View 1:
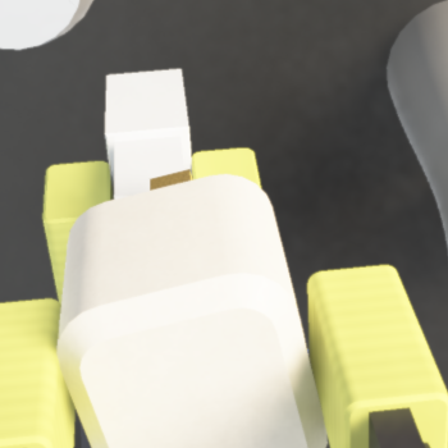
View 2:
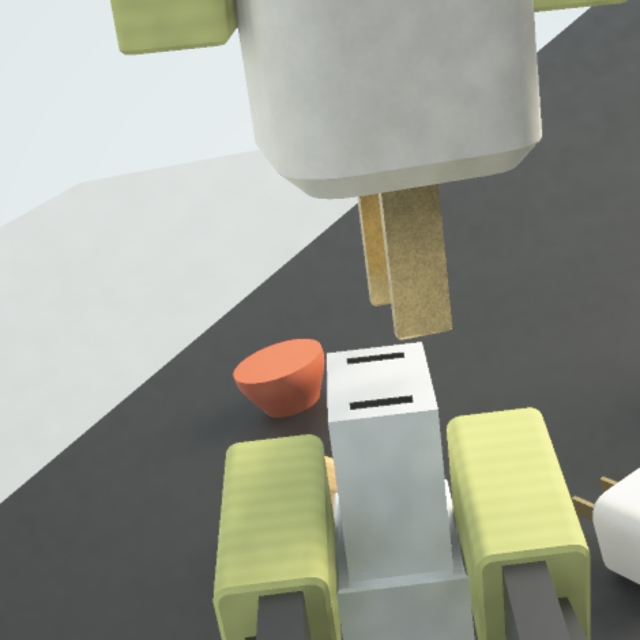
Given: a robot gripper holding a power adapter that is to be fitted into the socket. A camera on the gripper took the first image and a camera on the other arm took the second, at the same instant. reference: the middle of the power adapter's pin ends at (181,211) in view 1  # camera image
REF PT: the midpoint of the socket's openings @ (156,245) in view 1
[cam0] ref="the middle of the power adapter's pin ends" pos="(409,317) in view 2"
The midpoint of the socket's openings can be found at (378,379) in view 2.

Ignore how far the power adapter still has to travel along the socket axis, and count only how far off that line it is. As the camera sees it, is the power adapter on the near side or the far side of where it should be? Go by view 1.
the near side
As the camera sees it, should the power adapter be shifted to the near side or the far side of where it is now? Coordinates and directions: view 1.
the far side
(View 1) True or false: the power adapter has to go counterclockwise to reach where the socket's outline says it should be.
False.
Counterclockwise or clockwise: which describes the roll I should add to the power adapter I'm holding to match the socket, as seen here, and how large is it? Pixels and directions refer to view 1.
Clockwise, 10°.
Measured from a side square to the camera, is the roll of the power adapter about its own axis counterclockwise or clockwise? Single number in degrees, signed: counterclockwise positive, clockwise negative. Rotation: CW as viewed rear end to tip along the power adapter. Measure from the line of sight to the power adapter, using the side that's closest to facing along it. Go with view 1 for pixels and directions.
+10
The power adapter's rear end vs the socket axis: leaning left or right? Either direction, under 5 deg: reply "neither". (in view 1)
neither
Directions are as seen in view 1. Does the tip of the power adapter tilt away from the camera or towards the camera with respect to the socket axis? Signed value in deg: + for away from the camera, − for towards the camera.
0
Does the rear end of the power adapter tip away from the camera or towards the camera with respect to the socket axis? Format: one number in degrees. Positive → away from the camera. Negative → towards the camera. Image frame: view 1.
0
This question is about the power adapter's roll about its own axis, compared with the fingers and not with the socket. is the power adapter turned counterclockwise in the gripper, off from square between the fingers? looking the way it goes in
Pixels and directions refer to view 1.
yes
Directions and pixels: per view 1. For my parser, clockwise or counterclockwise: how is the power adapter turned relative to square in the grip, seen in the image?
counterclockwise
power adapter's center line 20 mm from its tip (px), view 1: (187,283)
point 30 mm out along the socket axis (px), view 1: (162,361)
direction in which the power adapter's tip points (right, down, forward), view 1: [-0.09, -0.47, 0.88]
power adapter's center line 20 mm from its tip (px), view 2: (391,148)
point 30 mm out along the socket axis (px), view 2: (347,110)
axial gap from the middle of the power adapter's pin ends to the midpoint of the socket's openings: 3.9 mm
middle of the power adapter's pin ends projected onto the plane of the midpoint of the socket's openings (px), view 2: (412,348)
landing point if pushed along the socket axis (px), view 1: (180,199)
